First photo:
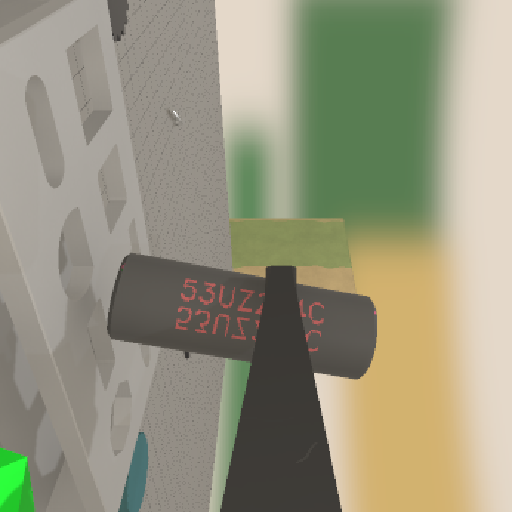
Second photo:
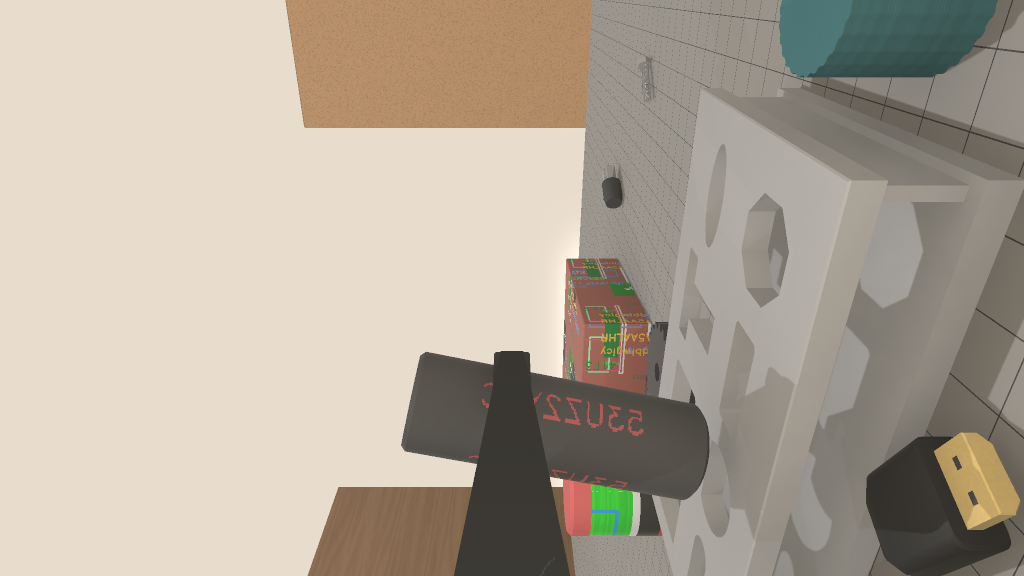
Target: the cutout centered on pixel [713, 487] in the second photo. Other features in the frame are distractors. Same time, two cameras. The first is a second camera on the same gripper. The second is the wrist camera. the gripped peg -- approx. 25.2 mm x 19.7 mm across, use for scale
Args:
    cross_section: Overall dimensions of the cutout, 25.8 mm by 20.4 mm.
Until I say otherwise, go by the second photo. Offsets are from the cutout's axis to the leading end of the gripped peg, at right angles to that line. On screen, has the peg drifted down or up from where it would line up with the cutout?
Up

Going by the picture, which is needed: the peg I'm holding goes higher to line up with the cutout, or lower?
lower

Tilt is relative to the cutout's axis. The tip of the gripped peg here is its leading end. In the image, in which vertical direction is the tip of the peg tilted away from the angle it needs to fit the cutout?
Down

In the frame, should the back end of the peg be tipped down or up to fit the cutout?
down

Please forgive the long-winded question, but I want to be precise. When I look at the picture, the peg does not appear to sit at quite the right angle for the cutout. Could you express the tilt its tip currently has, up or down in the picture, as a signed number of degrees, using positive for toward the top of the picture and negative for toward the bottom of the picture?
-9°

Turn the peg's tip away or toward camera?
toward

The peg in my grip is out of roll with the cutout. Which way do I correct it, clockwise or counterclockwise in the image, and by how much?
Counterclockwise, by 3°.

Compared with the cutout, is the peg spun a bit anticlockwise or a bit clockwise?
clockwise

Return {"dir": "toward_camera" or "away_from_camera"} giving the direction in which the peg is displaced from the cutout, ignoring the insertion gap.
{"dir": "toward_camera"}
